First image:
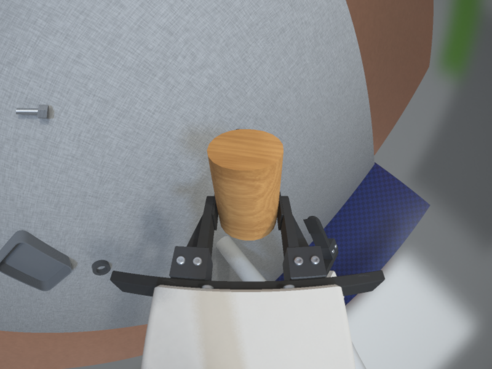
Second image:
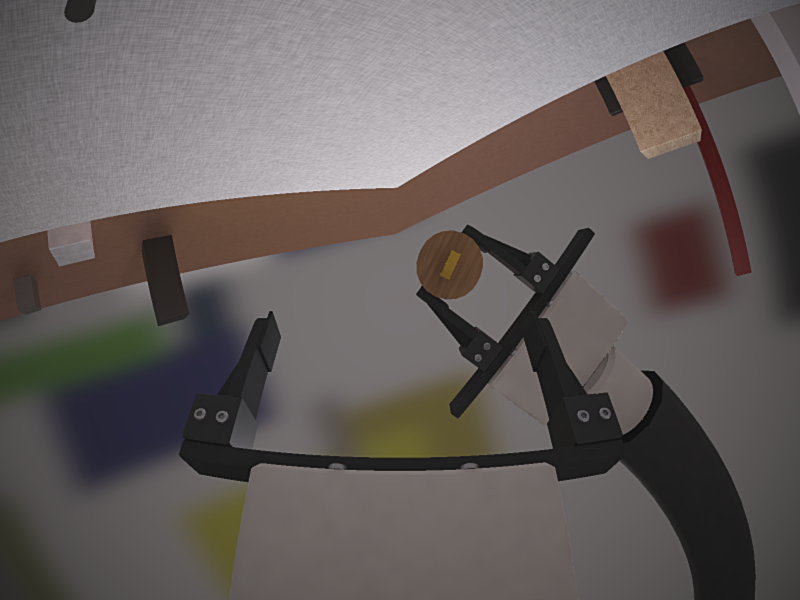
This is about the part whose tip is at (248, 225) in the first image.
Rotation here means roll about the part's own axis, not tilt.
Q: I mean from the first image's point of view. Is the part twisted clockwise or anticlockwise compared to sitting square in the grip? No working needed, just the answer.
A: clockwise

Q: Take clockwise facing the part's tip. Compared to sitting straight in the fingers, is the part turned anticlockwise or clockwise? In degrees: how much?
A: 12° anticlockwise
